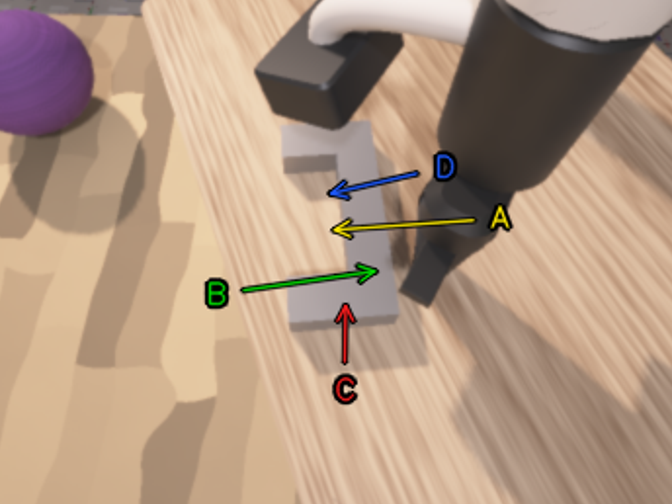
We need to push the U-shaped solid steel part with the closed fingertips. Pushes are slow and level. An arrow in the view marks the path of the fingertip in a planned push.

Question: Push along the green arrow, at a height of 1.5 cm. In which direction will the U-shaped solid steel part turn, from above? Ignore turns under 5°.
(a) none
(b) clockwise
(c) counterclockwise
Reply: c

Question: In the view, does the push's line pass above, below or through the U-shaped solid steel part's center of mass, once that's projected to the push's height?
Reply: Below it

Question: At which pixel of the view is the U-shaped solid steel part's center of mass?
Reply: [344, 216]
